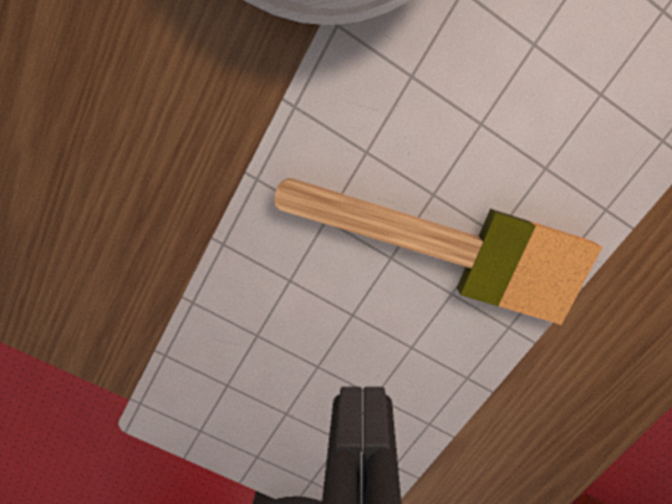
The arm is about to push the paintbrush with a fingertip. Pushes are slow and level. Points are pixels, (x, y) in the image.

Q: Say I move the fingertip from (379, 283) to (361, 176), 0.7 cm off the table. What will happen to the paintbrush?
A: It slides, and turns clockwise by about 20° (seen from above).
